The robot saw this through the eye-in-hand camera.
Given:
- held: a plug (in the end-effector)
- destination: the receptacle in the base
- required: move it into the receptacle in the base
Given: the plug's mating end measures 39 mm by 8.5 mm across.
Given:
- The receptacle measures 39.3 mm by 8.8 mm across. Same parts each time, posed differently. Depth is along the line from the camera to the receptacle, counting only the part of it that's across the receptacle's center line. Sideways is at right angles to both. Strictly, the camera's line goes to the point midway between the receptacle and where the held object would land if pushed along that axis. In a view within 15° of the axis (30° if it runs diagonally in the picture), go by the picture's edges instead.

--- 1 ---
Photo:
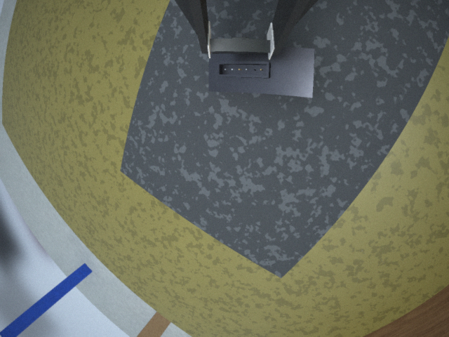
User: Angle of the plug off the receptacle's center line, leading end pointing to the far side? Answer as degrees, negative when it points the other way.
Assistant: 21

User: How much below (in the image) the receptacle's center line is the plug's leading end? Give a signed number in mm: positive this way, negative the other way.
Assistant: -15

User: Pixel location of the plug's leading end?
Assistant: [238, 48]

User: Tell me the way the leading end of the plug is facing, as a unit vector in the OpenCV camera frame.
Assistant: [0.00, -0.39, 0.92]

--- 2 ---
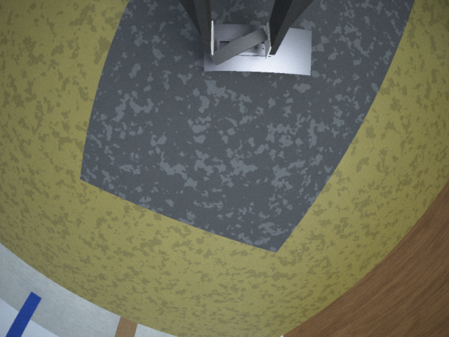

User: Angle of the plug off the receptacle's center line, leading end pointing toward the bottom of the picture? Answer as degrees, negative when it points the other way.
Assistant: -2

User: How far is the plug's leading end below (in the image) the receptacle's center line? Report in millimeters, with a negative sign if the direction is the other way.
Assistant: 1

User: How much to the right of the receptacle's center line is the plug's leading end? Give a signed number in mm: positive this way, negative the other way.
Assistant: -5

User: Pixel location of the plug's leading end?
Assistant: [239, 47]

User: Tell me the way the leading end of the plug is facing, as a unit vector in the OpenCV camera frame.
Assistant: [0.06, -0.45, 0.89]
